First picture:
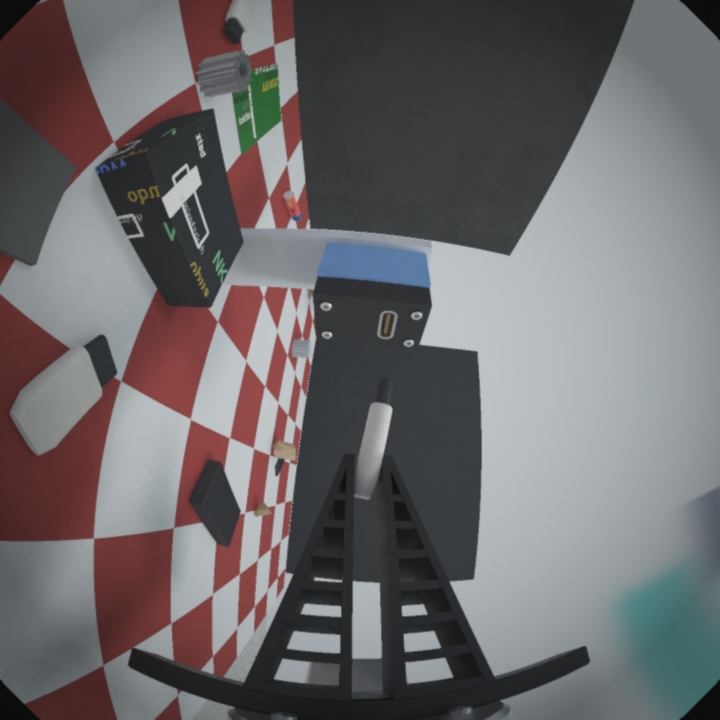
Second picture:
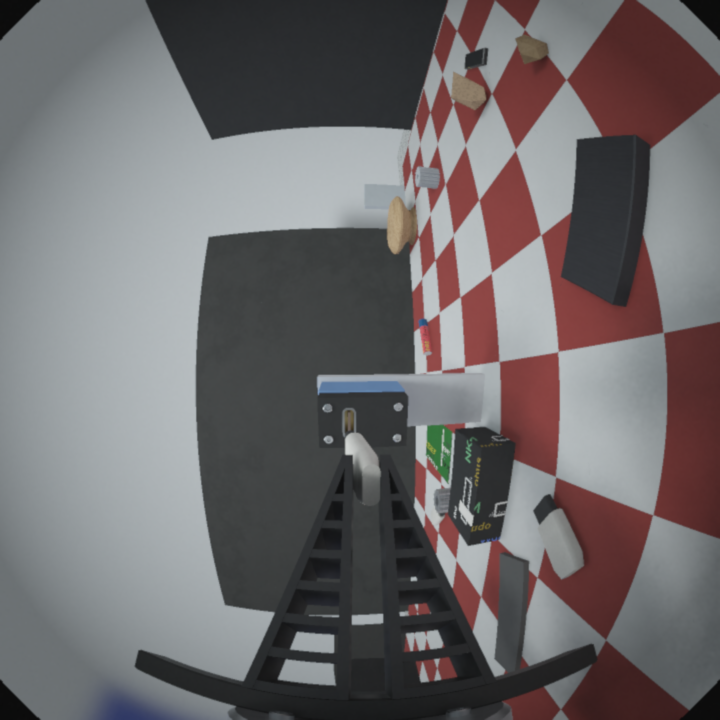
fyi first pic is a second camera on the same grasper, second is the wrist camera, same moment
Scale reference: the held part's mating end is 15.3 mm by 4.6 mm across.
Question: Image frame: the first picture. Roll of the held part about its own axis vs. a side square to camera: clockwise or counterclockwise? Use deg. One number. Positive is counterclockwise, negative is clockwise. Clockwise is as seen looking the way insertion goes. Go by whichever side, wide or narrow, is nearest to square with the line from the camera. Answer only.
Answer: -1.9
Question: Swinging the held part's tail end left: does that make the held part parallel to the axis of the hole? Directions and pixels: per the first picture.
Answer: no
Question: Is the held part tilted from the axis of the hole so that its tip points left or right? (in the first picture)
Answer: right
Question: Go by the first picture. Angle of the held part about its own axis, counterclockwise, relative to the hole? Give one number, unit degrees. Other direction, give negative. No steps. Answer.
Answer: 0.0
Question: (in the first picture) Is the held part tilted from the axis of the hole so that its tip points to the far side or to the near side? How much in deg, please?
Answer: 5.7 deg to the near side
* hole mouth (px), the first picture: (387, 325)
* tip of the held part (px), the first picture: (385, 387)
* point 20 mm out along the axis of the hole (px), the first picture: (385, 362)
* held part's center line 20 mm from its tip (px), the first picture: (374, 438)
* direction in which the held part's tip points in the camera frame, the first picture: [0.22, -0.84, 0.49]
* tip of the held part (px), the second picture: (350, 447)
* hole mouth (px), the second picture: (349, 423)
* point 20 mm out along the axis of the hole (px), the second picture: (350, 437)
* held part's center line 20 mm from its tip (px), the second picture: (359, 463)
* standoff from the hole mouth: 31.0 mm
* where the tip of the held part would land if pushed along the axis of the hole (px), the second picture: (349, 423)
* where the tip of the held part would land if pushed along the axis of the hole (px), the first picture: (386, 325)
